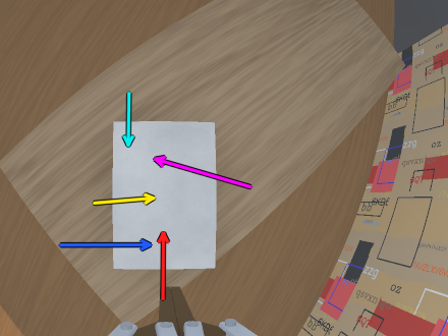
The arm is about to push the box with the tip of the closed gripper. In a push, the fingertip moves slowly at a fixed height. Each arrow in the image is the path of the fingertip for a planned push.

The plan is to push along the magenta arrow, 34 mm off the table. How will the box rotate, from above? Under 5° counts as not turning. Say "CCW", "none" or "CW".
CCW
